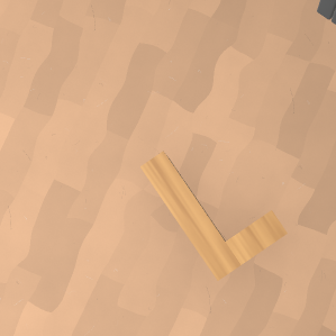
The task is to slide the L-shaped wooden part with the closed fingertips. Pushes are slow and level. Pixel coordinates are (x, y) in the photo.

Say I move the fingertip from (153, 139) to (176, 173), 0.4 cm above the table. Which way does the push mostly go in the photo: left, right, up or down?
down

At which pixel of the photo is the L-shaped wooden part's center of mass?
(211, 223)

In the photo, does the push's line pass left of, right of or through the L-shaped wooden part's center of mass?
Through it

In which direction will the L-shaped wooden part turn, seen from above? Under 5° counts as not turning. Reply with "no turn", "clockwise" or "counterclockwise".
no turn
